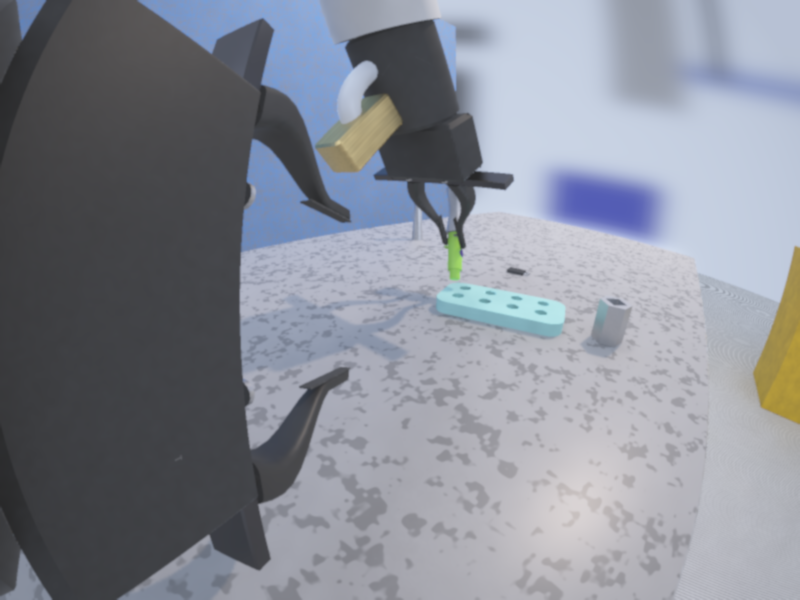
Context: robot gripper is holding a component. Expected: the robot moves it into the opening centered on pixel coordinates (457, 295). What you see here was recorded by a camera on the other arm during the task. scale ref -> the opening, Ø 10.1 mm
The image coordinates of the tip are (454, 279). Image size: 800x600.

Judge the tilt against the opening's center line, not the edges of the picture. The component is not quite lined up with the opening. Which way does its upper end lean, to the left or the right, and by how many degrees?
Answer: To the left, 3°
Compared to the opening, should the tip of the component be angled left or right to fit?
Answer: Left.
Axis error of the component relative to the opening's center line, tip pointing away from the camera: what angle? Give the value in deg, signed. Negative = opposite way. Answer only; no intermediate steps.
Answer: -32
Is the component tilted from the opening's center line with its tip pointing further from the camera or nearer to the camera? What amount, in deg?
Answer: 32 degrees nearer
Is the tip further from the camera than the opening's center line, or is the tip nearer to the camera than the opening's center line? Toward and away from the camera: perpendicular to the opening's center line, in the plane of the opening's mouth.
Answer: Further
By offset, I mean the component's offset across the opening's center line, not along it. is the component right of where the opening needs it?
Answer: no
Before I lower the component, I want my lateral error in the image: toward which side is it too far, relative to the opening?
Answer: The left.
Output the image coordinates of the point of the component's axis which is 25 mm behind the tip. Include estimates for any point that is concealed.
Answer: (455, 251)
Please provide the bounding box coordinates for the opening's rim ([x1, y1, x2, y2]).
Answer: [451, 293, 463, 297]
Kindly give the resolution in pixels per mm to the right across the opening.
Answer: 1.2
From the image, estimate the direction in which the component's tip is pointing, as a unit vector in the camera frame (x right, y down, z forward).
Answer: [-0.06, 0.99, -0.16]
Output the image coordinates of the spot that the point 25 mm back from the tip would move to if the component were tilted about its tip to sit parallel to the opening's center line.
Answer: (456, 251)
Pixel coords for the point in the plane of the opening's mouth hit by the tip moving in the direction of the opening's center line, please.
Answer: (453, 288)
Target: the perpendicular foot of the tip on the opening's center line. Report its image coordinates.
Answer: (458, 285)
